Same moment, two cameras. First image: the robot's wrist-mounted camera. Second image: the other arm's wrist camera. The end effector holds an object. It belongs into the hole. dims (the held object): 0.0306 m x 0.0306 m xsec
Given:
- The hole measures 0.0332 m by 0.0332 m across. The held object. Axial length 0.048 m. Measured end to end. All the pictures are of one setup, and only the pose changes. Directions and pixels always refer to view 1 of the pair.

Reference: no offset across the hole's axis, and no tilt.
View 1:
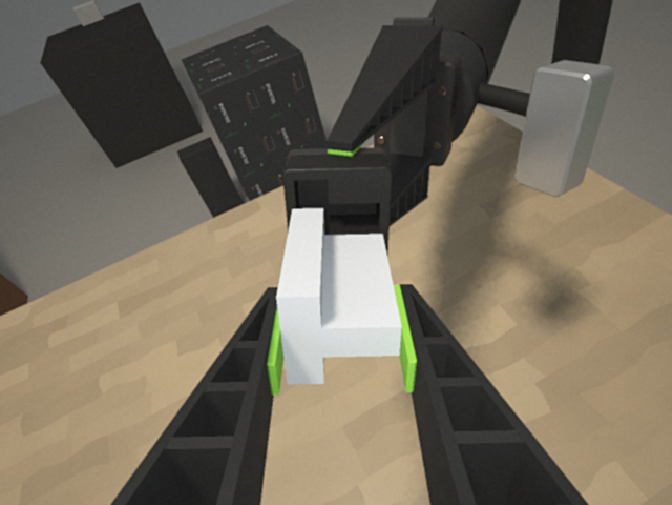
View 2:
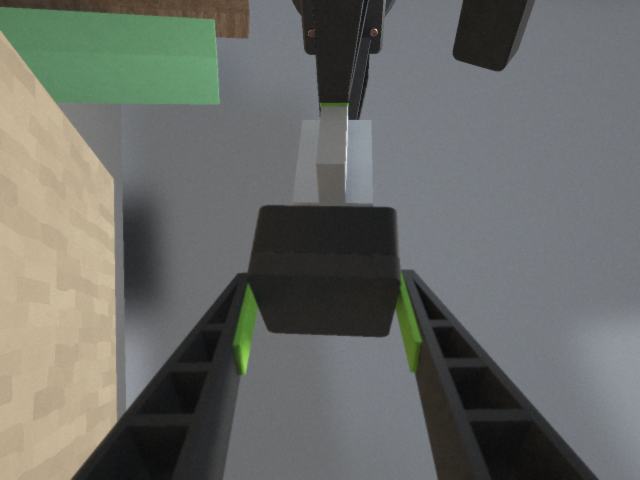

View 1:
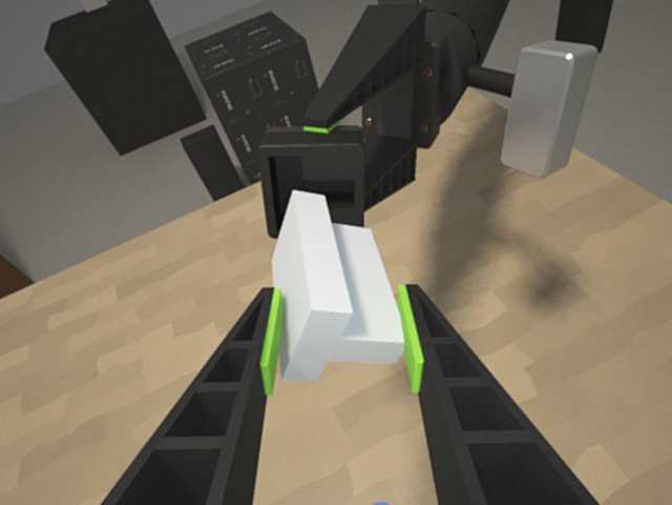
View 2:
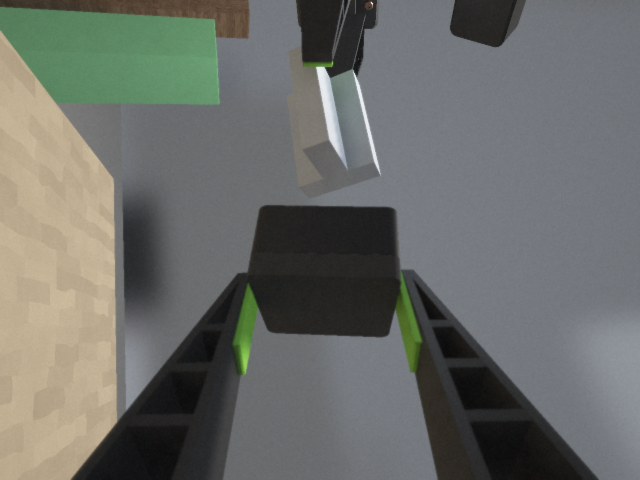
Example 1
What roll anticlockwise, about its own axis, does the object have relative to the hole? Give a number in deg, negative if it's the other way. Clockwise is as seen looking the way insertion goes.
-19

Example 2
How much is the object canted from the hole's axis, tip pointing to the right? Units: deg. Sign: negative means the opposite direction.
-11

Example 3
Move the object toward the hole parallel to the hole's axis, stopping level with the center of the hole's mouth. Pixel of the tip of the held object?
(327, 195)

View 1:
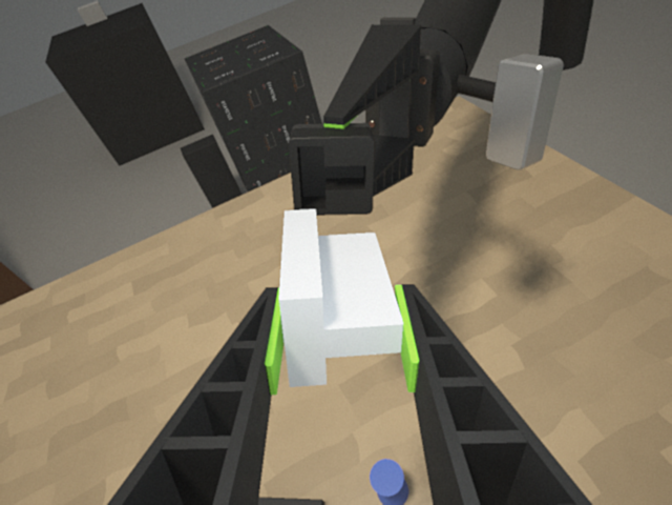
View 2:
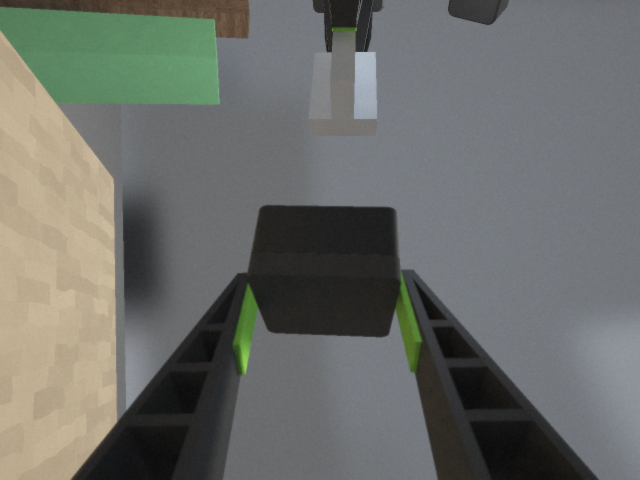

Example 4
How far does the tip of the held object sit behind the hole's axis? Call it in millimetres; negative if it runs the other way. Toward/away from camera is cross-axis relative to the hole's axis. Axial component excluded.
-2.6

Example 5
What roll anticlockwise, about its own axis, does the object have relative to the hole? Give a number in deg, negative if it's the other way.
0

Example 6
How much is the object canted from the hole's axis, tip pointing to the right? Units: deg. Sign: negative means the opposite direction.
-4

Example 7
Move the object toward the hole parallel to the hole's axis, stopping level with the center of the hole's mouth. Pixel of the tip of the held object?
(331, 173)

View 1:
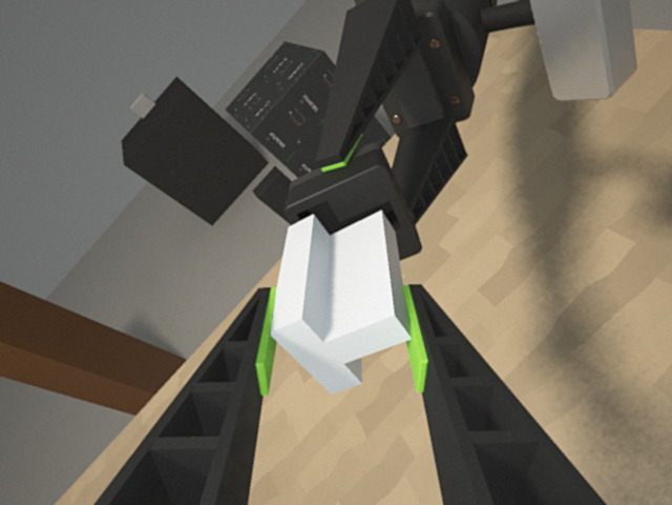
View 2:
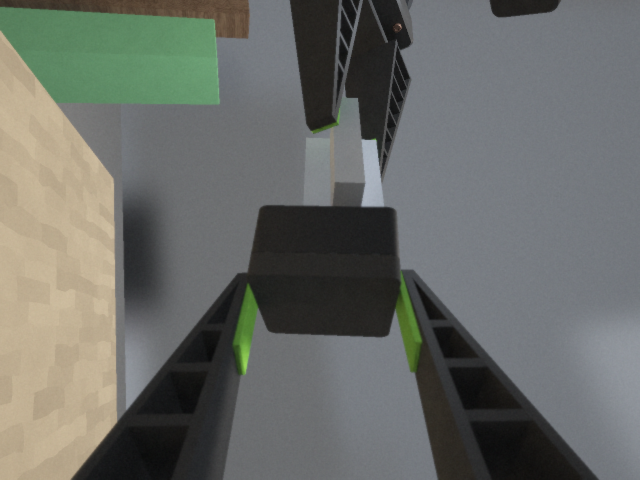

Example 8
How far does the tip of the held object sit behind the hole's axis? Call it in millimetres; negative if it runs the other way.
-4.8

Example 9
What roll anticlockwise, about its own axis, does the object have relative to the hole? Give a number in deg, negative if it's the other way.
5

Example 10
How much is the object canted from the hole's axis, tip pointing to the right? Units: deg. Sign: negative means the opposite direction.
1

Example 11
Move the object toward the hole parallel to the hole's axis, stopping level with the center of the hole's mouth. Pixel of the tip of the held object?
(348, 221)

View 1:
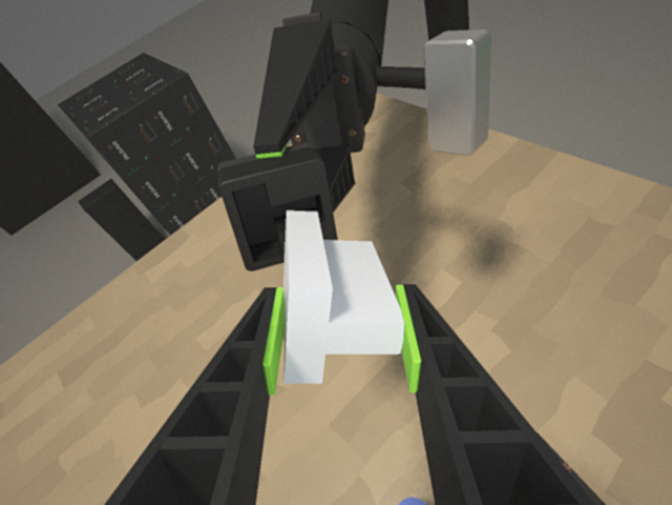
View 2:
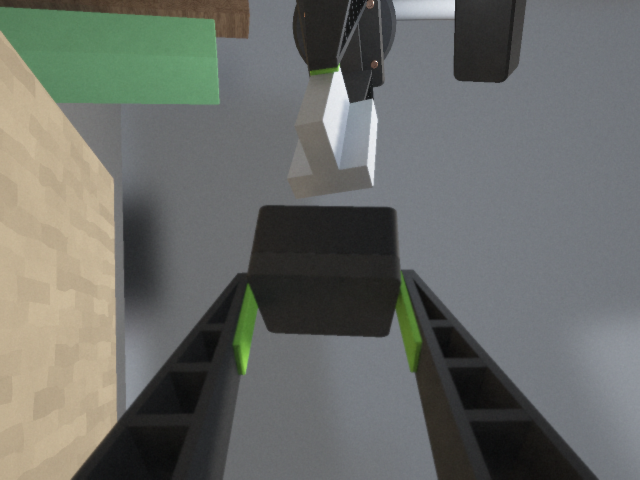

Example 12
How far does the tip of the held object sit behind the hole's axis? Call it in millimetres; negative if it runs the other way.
5.5

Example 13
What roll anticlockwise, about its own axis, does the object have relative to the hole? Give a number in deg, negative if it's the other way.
-15

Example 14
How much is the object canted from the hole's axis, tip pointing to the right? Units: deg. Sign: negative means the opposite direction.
8

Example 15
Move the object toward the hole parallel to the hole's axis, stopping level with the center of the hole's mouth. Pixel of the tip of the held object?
(310, 219)

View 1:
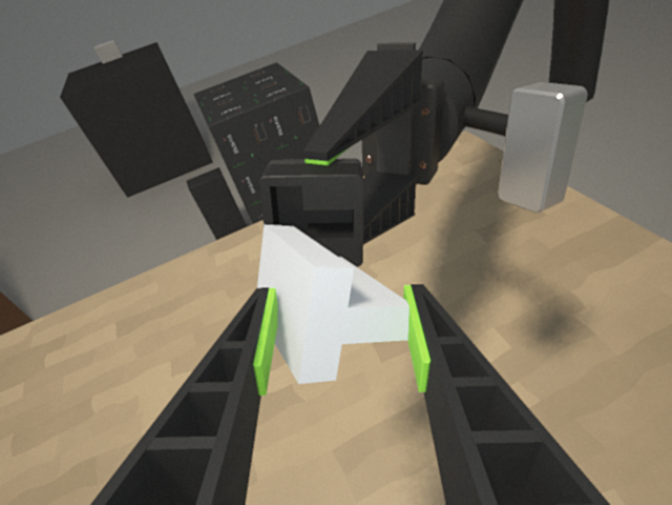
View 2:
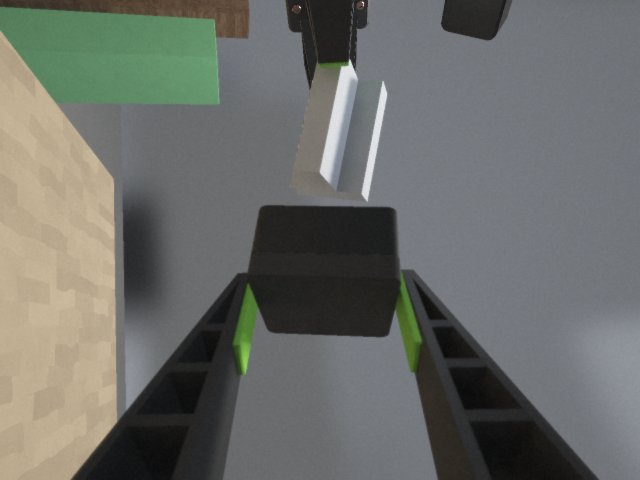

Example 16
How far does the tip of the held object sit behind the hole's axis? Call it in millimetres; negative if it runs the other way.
5.3

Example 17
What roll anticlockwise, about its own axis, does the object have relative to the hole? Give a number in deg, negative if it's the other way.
-13

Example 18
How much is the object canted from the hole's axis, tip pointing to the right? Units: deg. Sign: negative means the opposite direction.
-22

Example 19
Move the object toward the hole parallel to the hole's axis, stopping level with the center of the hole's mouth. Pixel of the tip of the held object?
(307, 235)
